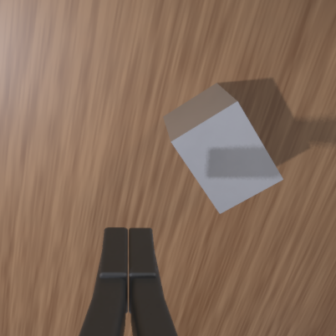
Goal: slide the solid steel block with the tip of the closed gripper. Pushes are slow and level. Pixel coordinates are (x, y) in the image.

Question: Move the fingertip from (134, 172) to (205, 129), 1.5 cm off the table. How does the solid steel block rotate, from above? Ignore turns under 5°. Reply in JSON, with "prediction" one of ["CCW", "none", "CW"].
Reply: {"prediction": "CW"}
